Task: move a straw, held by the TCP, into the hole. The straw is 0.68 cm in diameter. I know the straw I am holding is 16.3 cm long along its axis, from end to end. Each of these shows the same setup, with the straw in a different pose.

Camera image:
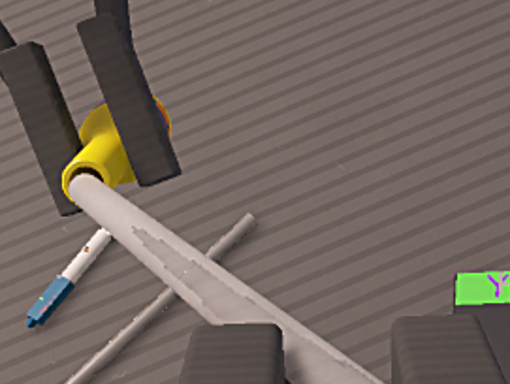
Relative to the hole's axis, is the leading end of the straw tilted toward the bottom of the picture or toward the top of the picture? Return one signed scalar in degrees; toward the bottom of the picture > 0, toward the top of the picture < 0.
3
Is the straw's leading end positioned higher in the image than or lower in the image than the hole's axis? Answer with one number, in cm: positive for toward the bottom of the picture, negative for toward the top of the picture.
-0.03
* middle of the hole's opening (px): [86, 183]
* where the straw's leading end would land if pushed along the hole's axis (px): [92, 182]

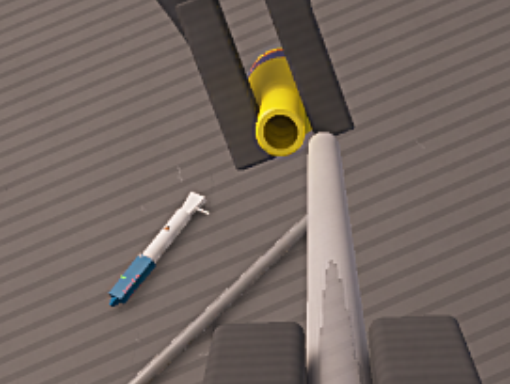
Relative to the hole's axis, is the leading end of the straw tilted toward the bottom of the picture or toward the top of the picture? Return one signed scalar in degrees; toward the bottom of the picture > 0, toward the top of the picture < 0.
0
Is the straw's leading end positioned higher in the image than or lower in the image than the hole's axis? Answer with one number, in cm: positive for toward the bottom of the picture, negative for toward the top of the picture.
0.35
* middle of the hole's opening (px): [280, 132]
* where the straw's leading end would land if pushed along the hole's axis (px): [324, 148]

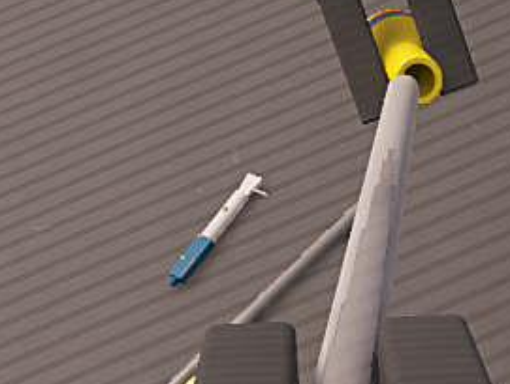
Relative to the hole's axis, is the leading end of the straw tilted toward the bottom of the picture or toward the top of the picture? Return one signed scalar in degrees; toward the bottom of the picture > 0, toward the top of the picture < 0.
-5
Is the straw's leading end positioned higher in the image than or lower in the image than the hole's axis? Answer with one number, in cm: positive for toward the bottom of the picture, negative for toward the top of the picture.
0.12
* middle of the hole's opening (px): [418, 80]
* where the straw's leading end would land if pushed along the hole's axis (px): [400, 86]

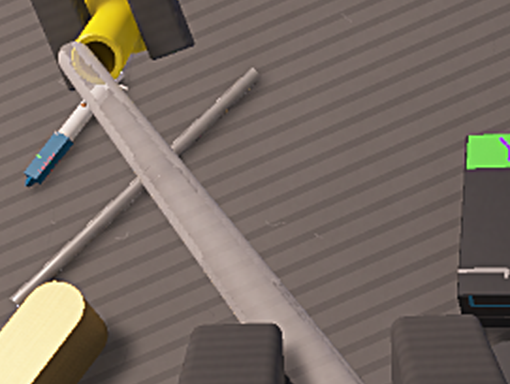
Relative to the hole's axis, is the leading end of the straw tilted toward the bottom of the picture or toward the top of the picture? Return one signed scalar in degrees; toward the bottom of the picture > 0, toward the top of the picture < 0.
-1
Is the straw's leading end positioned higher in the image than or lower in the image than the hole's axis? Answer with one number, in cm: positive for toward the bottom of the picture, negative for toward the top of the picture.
-0.13
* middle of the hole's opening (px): [97, 59]
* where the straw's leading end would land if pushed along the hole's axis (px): [79, 53]

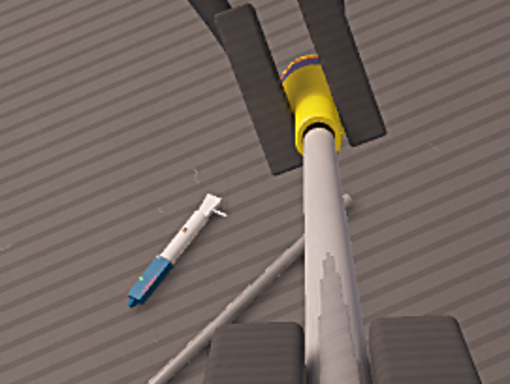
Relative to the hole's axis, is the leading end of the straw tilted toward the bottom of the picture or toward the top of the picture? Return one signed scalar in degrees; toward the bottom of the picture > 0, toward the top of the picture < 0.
0
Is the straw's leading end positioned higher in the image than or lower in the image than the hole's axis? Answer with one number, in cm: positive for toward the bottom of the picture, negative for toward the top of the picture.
0.00
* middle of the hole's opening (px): [319, 138]
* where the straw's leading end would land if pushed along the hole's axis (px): [319, 138]

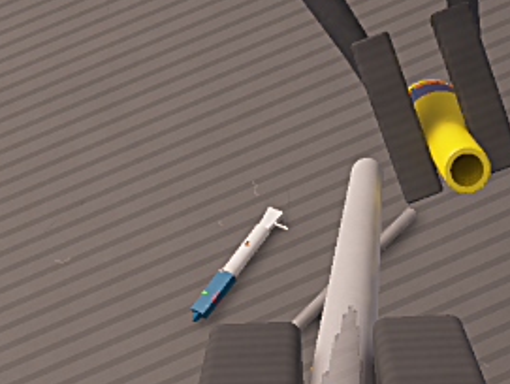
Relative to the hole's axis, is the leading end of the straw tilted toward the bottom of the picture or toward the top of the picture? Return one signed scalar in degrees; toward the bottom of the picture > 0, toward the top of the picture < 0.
3
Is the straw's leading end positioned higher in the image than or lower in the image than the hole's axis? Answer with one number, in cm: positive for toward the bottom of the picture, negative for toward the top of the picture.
0.02
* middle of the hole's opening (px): [467, 170]
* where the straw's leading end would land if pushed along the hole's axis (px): [366, 172]

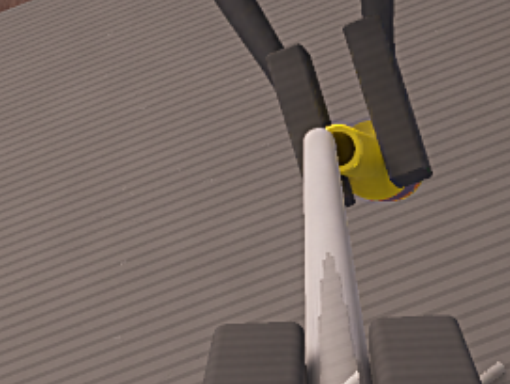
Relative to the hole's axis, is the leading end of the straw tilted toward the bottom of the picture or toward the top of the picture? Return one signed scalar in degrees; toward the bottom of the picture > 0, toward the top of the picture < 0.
-13
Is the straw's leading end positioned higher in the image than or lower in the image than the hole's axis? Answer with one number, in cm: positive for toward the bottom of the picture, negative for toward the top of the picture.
-0.09
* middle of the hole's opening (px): [338, 148]
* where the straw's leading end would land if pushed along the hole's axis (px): [321, 144]
